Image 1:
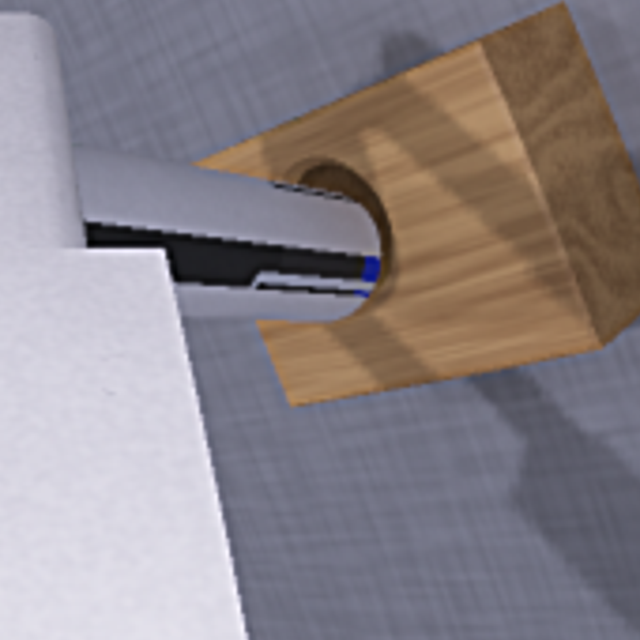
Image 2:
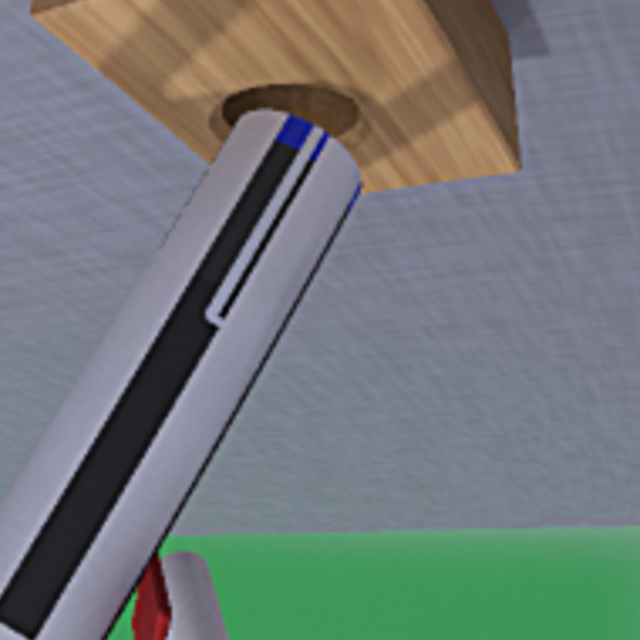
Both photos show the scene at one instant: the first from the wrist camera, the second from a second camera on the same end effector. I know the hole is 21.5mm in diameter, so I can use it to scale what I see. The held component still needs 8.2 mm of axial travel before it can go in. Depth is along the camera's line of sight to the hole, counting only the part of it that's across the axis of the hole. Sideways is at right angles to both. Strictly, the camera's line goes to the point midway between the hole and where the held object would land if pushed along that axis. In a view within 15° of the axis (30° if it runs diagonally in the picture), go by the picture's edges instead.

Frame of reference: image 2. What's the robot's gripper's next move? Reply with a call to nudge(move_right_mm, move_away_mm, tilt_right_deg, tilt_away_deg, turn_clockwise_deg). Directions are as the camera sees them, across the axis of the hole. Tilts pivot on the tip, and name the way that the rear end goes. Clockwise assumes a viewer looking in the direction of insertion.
nudge(-1.0, 4.7, 25, 8, 0)
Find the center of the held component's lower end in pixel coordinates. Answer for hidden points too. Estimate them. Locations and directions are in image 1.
x=324, y=257
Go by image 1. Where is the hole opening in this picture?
x=332, y=228
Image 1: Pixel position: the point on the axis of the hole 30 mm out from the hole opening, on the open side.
x=210, y=295
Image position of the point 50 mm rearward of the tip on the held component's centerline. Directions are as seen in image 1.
x=132, y=234
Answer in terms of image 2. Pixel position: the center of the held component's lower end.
x=297, y=158
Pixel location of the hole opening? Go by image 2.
x=290, y=124
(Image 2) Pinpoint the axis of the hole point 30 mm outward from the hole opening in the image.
x=290, y=305
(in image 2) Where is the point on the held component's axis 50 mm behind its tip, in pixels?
x=134, y=436
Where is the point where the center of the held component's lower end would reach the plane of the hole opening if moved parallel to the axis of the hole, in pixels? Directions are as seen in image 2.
x=297, y=110
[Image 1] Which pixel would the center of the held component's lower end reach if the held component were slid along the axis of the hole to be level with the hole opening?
x=355, y=239
